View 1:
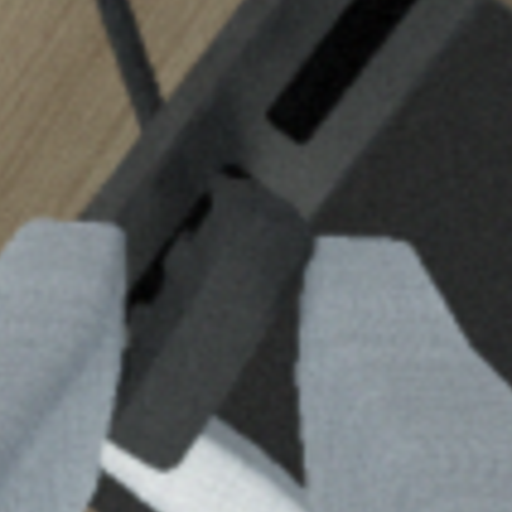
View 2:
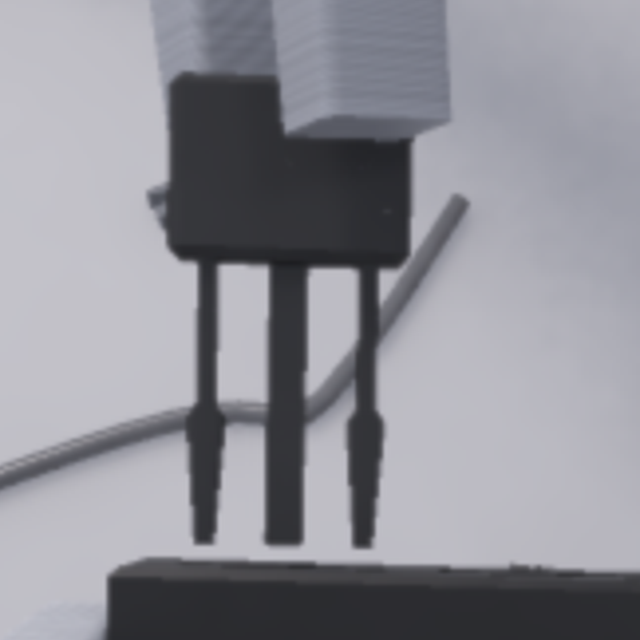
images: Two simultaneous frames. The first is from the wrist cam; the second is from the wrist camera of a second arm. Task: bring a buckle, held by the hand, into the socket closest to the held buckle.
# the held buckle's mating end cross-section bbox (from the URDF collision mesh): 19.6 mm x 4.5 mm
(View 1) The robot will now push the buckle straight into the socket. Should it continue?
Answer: Not yet. Roll the buckle 5° clockwise, as seen from its back end. Then guide it straight in.

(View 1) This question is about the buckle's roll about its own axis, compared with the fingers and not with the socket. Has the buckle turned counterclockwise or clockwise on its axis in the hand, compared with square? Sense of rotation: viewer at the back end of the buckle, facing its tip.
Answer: clockwise
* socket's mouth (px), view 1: [190, 252]
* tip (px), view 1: [192, 254]
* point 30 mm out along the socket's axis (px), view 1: [200, 302]
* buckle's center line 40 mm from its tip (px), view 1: [206, 327]
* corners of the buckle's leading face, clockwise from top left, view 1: [219, 171], [256, 194], [166, 337], [129, 314]
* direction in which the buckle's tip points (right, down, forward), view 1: [-0.03, -0.14, 0.99]
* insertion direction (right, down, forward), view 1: [-0.03, -0.14, 0.99]
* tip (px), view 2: [283, 546]
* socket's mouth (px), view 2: [282, 565]
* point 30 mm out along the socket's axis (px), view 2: [288, 260]
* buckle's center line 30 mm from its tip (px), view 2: [289, 240]
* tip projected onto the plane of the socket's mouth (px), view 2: [283, 565]
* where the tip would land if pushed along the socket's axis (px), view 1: [192, 252]
